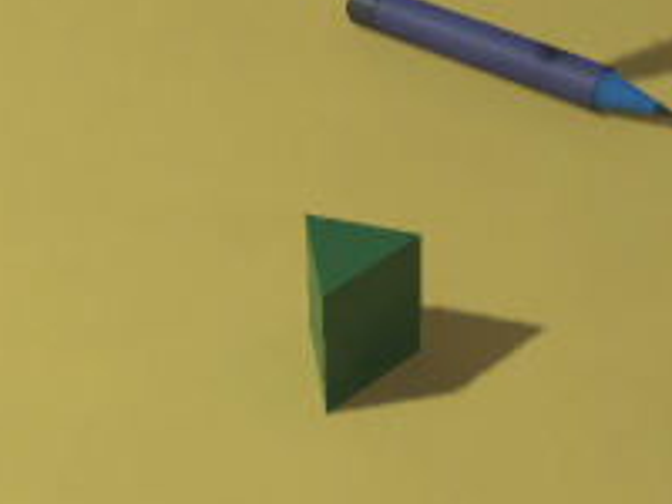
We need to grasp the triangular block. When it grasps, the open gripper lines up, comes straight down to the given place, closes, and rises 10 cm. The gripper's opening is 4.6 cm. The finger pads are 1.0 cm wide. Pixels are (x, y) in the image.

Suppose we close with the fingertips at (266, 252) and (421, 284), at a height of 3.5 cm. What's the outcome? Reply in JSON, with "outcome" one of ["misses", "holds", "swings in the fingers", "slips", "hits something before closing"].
{"outcome": "holds"}
